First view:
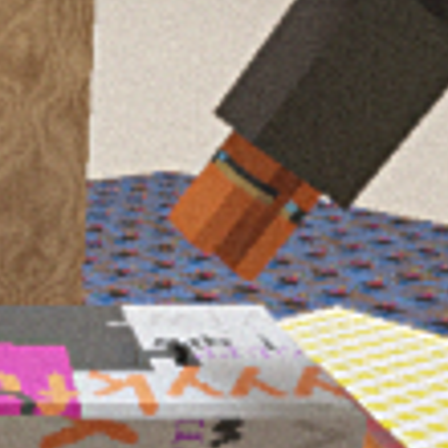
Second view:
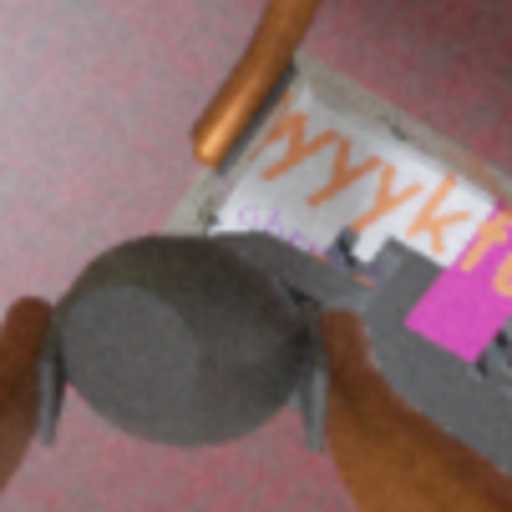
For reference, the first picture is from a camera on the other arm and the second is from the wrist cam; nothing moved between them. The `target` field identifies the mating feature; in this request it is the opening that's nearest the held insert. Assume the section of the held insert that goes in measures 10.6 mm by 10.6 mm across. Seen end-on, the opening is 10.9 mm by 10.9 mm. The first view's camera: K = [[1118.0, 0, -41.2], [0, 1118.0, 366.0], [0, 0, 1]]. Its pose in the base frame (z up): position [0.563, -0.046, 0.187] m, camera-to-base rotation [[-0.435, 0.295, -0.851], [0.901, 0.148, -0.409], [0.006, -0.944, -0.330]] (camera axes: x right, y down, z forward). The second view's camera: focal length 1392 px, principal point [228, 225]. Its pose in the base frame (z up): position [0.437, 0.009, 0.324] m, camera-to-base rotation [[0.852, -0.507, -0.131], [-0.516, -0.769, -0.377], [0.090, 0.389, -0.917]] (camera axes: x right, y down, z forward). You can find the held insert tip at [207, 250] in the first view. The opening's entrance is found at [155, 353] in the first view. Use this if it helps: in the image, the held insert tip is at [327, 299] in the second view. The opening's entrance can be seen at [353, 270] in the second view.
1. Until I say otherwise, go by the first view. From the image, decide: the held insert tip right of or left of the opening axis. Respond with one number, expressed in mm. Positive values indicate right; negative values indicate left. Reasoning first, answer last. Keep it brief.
Tip at [207, 250], opening at [155, 353]
Gap along the axis ≈ 14.0 mm
Pushed straight in, it lands at [199, 350]
Its miss has a component of 44.4 px right
Scale that way ≈ 7.49 px/mm
Offset = 44.4 / 7.49 = 5.9 mm
Answer: 5.9
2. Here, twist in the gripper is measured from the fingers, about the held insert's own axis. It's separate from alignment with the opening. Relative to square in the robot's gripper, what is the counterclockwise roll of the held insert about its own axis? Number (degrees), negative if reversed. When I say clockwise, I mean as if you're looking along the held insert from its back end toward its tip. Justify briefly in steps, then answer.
Across its tip, its midline runs from [179, 231] to [235, 268]
Square in the fingers, that would run from [186, 238] to [228, 261]
So it's rolled about 25° clockwise
Answer: -25
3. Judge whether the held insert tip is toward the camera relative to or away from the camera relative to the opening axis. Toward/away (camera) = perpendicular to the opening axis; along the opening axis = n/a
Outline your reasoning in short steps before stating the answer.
The first view: tip at [207, 250], opening at [155, 353]
The second view: tip at [327, 299], opening at [353, 270]
Let g be the gap along the axis, d the offset away from the first view's camera, and s the offset to the right in the first view
s ≈ 5.9 mm
In the first view it looks 14.1 mm out along the axis: 0.95 g + 0.3 d - 0.01 s = 14.1
In the second view it looks -4.9 mm across the axis (right is positive): -0.91 d - 0.4 s = -4.9
Solving: g = 14.0 mm, d = 2.8 mm
Answer: Away
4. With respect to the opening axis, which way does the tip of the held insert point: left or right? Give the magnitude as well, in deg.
Left, 33 degrees
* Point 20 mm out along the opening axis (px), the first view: [164, 206]
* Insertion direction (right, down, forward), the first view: [-0.01, 0.95, 0.32]
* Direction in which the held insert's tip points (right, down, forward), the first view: [-0.56, 0.77, 0.31]
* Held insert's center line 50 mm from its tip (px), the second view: [187, 337]
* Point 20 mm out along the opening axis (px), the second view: [378, 332]
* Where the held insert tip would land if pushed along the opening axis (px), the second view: [312, 258]
